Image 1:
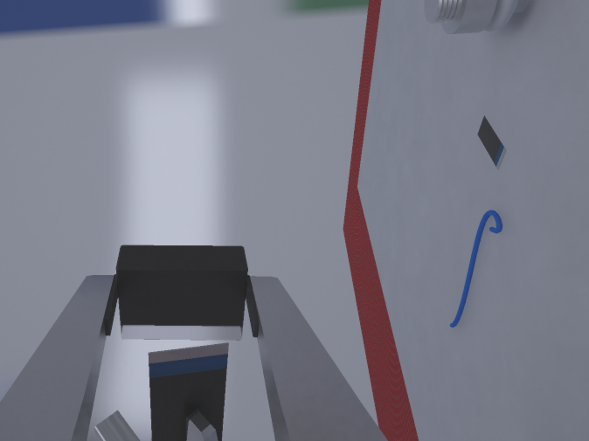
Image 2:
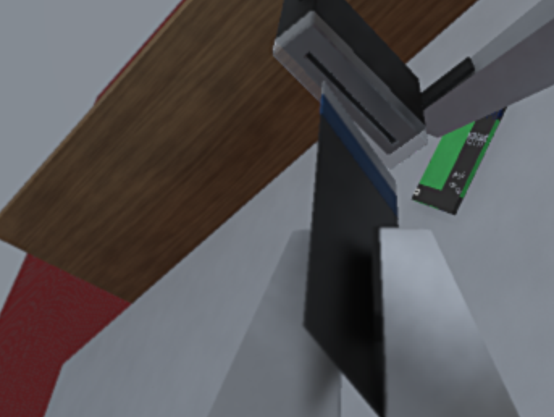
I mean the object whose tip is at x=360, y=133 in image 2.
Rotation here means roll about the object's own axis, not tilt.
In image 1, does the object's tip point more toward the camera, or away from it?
Toward

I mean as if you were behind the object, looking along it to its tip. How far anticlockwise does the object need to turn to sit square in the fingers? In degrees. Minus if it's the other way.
-31

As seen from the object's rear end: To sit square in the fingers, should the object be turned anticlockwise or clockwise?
Clockwise
